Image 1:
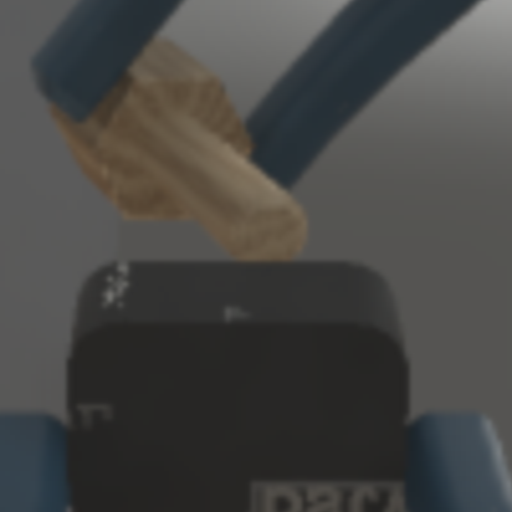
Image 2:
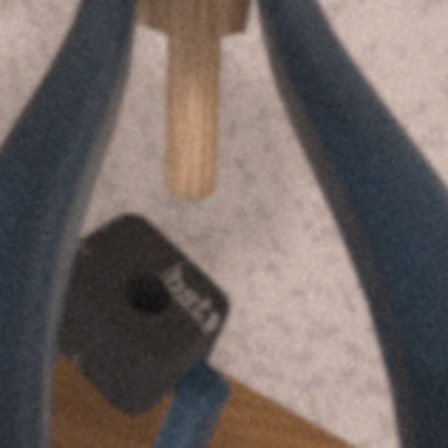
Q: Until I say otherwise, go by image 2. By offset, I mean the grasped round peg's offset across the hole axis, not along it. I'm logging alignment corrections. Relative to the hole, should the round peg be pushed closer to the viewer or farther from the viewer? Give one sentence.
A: It should be pushed farther from the viewer.

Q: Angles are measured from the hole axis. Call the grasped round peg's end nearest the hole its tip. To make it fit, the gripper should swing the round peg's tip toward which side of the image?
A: Left

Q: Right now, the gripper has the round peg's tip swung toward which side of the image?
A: Right

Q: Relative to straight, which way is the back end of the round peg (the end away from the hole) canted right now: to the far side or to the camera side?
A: Far side

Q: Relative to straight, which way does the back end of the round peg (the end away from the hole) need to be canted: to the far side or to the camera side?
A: Camera side
